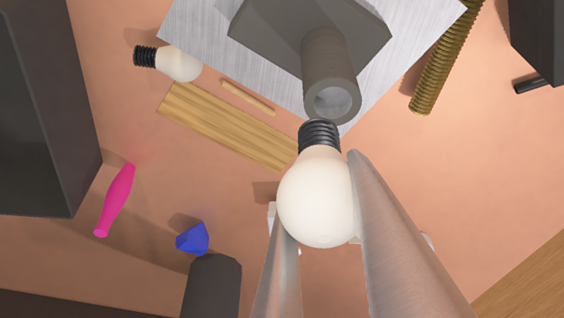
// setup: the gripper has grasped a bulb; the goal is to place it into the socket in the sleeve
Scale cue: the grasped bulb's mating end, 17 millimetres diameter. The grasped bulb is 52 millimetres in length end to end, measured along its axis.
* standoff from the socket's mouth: 23.4 mm
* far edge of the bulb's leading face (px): (320, 146)
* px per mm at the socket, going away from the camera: 1.8
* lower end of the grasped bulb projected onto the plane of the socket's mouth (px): (314, 101)
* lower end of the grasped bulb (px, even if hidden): (318, 132)
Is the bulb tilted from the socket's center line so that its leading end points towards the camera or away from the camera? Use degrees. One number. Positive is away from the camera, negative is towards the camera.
-2
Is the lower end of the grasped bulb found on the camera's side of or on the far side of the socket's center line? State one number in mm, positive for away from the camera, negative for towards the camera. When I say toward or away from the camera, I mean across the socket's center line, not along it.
-2.5
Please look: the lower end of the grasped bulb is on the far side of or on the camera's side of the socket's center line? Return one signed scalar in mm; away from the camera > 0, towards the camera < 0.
-2.5
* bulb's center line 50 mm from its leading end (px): (324, 234)
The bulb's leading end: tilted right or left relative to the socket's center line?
right
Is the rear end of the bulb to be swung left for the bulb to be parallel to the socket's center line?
no
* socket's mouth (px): (332, 103)
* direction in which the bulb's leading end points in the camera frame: [0.03, -0.65, 0.76]
